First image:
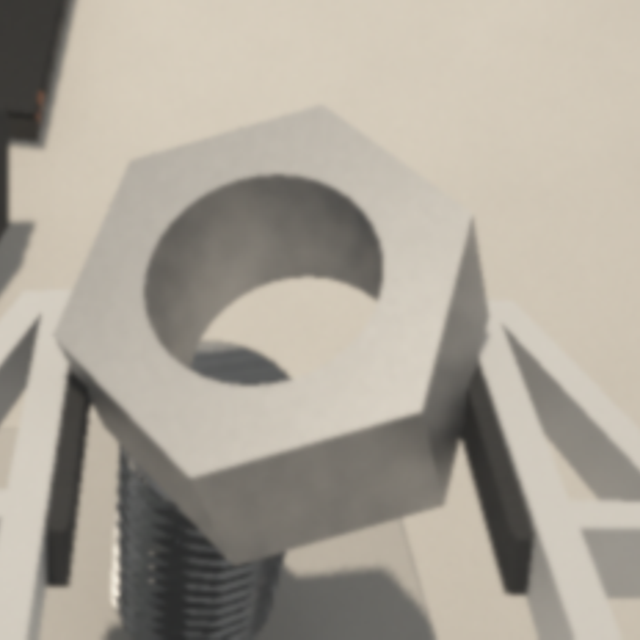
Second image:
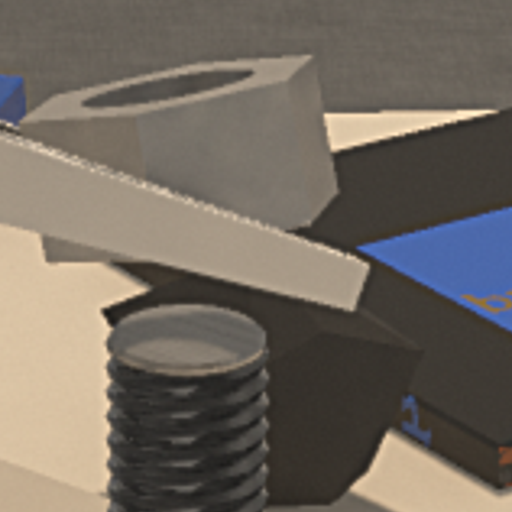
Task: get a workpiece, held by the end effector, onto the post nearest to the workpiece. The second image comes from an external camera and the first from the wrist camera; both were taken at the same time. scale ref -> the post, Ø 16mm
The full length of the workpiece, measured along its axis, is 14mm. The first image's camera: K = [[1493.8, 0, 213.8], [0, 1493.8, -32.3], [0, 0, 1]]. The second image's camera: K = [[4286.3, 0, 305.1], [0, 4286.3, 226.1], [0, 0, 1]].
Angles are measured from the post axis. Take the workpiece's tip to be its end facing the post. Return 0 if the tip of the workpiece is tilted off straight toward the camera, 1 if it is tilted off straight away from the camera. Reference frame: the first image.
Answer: 1
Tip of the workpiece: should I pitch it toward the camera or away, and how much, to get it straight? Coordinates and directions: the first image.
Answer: Toward, 3°
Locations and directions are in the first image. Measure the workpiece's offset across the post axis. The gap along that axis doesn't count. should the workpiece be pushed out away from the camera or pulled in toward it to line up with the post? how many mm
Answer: pushed out away from the camera, 2.2 mm
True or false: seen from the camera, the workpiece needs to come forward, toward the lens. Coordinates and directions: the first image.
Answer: False
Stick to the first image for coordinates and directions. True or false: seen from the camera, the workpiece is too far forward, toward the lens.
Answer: True
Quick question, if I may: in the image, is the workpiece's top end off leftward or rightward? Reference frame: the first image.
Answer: It is off 16° leftward.
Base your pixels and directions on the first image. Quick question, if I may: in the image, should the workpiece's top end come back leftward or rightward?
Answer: It should come back 16° rightward.
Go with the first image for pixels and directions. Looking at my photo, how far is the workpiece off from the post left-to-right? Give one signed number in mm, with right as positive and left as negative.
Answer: +5.4 mm
